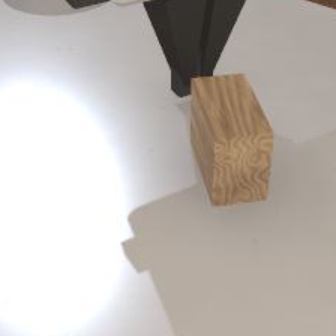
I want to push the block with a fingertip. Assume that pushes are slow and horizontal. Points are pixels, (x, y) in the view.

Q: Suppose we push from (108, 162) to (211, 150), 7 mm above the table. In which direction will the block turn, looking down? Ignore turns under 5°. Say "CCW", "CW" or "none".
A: CW
